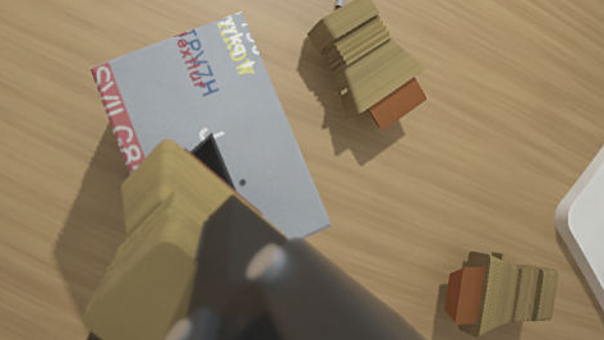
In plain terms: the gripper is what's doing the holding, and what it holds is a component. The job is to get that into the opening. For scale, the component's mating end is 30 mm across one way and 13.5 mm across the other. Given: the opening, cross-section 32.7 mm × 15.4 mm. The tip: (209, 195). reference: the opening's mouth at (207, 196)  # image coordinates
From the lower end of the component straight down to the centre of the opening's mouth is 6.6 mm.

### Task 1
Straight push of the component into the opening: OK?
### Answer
No. Swing the component's rear end 9.8° right and 23.2° up in the image, pivoting on its tip. Roll it 25.9° clockwise, as seen from its rear end. Then push it straight in.
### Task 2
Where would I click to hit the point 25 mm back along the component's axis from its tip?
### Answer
(199, 237)
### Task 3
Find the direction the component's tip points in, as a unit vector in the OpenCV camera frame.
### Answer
[0.03, -0.21, 0.98]
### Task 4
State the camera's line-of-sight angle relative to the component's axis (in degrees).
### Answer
25.8
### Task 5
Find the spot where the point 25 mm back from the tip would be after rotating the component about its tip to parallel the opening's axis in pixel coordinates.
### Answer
(217, 198)
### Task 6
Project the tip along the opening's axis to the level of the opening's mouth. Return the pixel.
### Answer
(207, 194)
